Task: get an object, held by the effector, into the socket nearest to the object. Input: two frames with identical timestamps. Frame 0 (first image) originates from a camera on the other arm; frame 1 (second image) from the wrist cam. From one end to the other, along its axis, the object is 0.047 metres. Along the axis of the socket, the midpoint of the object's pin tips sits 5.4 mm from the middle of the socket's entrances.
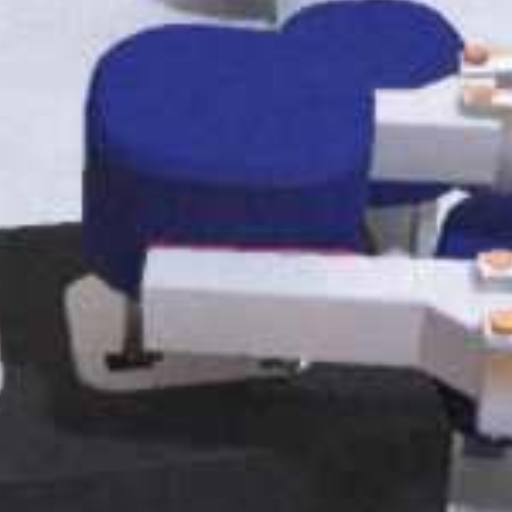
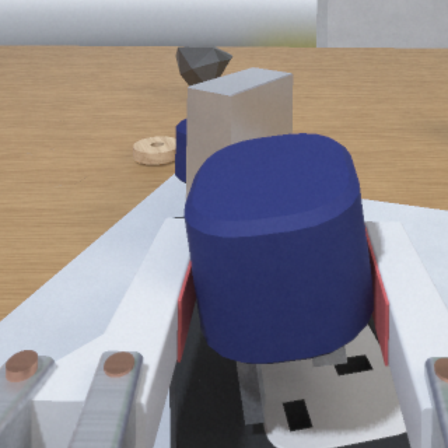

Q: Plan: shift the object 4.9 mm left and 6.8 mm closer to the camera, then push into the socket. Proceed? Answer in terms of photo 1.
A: Not yet. That move goes the wrong way. Tilt the object's top 2° left and 9° farther from the camera, pivoting on its bottom. Turn it 13° counterclockwise, as seen from its top. Move the object 4.9 mm left and 6.8 mm farther from the camera. Then slide it straight in.
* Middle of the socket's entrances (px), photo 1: [187, 321]
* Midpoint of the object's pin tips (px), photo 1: [216, 318]
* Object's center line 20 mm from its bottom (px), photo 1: [223, 227]
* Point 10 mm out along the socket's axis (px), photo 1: [187, 271]
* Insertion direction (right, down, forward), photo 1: [-0.06, 0.89, 0.45]
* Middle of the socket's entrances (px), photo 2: [323, 369]
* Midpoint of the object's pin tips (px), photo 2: [298, 363]
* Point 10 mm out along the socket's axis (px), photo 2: [324, 328]
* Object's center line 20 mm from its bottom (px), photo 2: [286, 282]
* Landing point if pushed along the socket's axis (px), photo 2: [297, 386]
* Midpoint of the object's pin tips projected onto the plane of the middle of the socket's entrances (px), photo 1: [216, 344]
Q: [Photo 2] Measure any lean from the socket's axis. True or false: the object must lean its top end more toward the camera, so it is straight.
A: False
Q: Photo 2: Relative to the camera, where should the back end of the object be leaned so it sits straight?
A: Away from the camera
